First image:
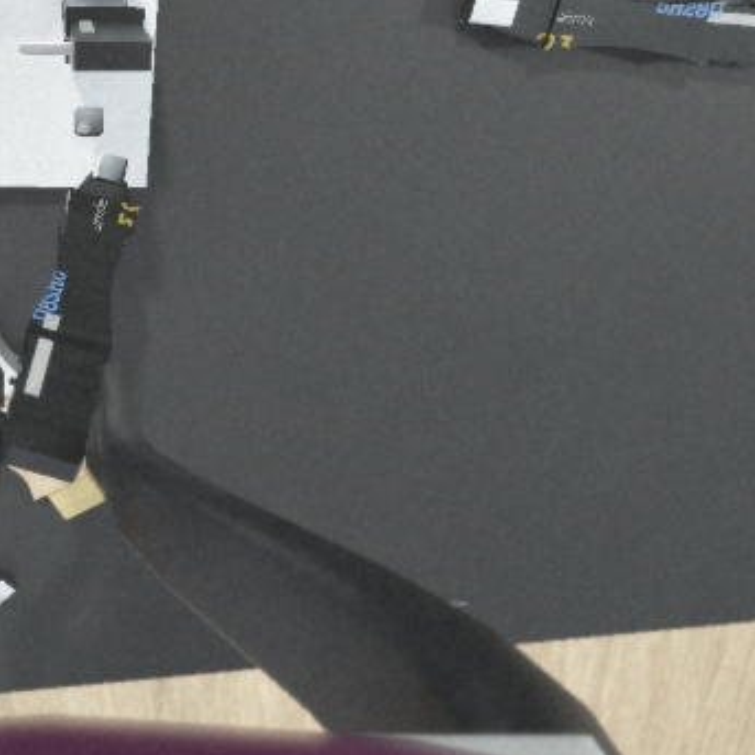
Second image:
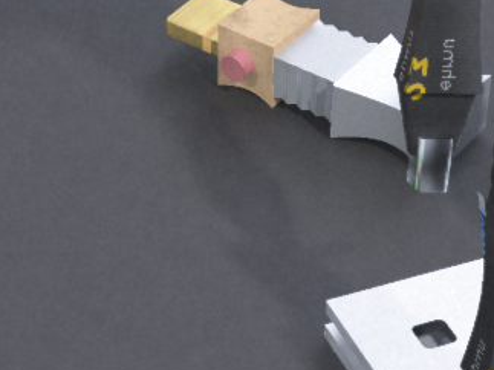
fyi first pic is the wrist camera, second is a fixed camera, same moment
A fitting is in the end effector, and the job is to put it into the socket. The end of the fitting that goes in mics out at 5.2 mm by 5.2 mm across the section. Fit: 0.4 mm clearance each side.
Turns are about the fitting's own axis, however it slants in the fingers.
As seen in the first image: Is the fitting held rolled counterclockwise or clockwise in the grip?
clockwise
